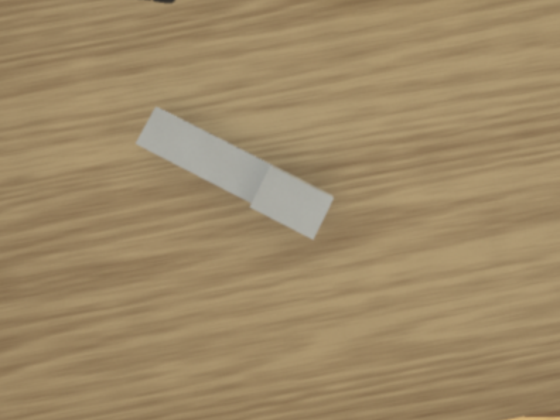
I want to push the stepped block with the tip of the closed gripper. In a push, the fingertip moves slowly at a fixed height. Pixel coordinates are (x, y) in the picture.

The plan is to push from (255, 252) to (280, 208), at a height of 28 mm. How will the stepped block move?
It slides, and turns counterclockwise by about 25° (seen from above).
